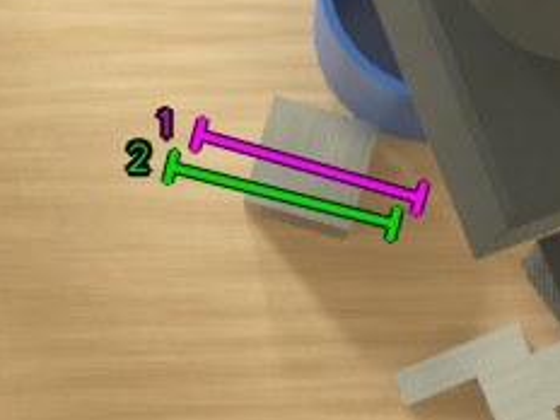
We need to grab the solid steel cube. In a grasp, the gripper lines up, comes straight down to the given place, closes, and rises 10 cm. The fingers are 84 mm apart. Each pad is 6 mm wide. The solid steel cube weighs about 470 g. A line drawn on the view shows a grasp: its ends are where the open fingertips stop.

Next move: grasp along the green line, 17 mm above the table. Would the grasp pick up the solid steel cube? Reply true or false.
true
